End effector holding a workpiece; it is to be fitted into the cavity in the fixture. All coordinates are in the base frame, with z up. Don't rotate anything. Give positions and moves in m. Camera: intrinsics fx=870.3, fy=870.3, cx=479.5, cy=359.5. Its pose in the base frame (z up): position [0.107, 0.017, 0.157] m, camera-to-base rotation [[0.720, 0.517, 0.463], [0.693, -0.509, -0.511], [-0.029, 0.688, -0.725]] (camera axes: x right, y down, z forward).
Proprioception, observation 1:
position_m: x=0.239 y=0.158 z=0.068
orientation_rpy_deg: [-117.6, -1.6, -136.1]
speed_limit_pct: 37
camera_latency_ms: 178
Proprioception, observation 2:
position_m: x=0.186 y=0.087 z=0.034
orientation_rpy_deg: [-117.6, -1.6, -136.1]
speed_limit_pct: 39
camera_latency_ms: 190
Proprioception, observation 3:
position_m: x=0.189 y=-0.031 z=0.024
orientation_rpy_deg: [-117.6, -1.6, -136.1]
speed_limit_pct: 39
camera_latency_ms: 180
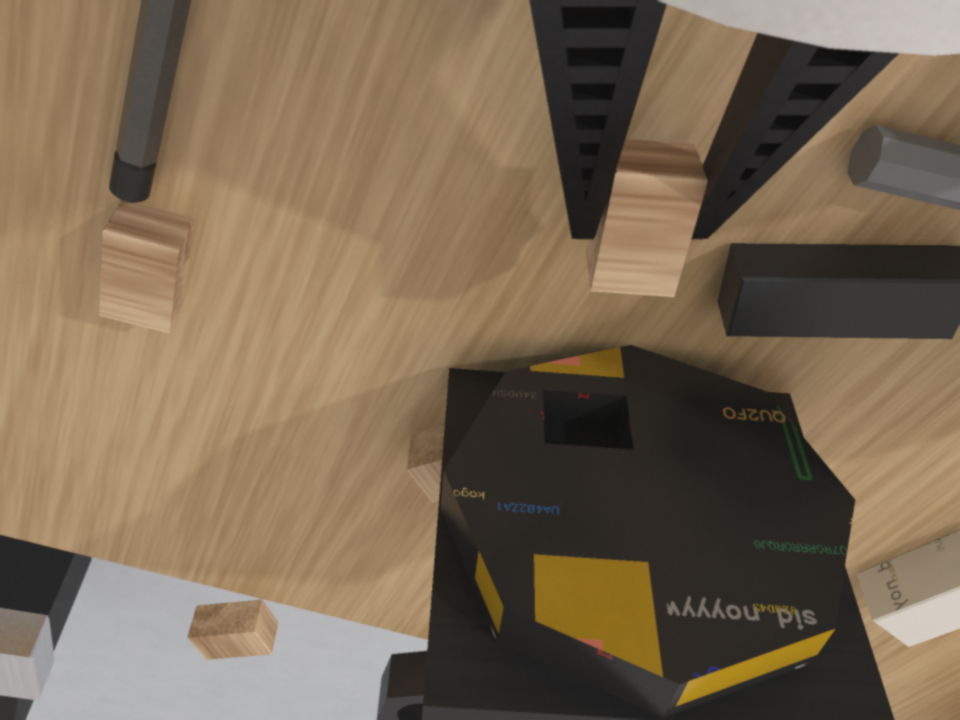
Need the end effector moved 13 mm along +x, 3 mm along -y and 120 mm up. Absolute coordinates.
x=0.202 y=-0.034 z=0.144
